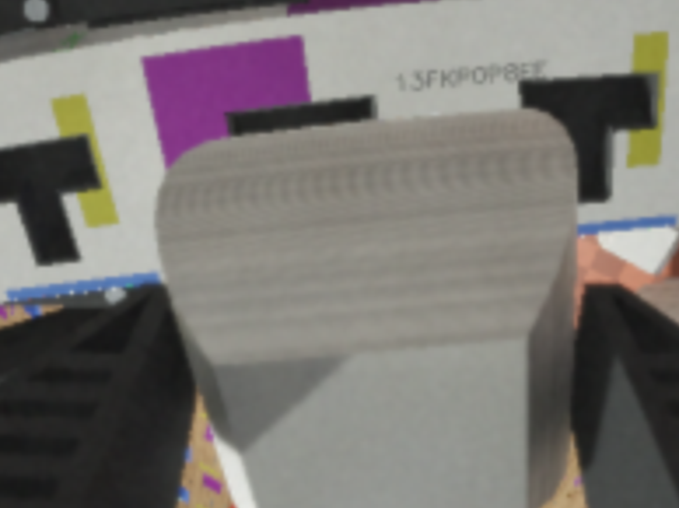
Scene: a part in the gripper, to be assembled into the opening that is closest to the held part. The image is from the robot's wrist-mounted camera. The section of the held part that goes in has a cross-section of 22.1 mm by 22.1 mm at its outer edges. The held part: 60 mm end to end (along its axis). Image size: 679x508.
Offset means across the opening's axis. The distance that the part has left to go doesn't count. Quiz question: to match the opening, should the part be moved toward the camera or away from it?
Away from it

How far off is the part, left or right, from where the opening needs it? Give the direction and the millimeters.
11.8 mm right

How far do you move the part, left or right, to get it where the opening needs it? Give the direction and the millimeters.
11.8 mm left

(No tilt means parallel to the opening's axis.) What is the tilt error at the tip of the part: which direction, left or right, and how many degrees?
Right, 4.0°
